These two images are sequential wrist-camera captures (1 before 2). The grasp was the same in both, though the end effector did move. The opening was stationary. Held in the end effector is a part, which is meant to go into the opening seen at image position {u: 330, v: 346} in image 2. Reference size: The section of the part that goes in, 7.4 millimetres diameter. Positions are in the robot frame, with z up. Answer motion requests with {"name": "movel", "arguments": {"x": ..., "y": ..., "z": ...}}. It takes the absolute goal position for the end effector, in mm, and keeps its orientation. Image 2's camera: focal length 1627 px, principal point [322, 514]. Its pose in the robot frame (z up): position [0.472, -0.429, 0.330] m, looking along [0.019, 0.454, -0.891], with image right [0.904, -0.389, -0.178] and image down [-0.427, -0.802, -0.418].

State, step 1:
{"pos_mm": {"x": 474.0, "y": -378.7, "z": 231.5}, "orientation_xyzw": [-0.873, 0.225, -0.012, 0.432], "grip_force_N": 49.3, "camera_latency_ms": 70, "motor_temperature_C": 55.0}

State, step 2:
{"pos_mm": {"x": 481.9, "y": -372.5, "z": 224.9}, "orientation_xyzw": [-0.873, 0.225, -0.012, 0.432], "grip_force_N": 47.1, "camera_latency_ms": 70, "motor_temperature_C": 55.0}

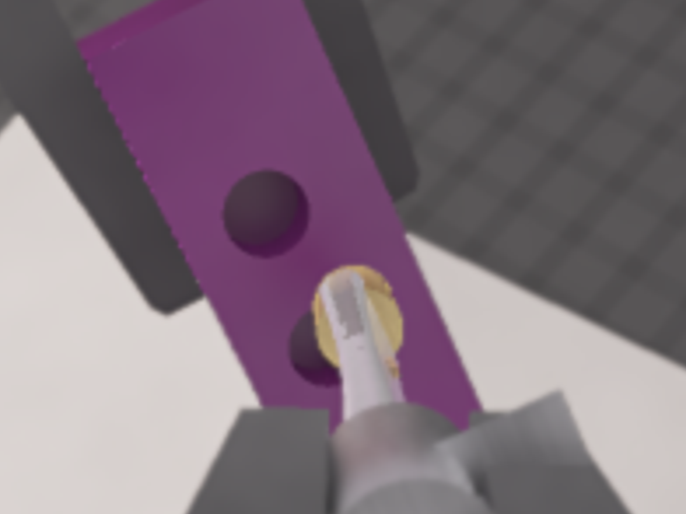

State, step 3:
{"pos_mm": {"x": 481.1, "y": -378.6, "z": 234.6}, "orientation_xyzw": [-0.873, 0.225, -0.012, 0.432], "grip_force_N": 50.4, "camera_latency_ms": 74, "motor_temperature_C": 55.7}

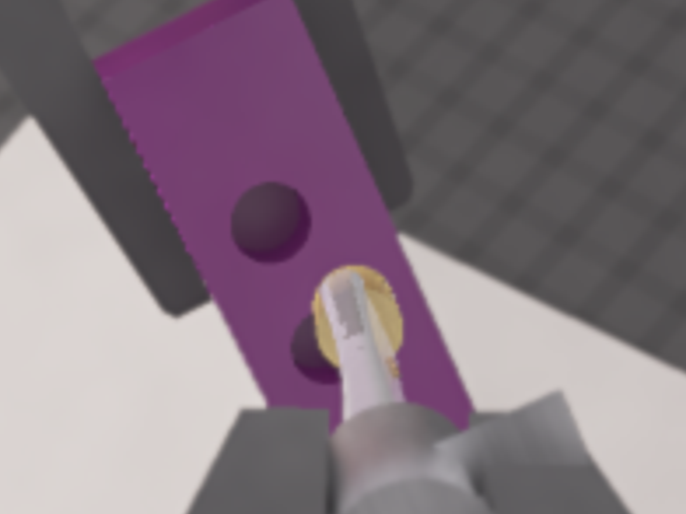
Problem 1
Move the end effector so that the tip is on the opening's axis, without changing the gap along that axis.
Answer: {"name": "movel", "arguments": {"x": 479.2, "y": -384.7, "z": 227.3}}
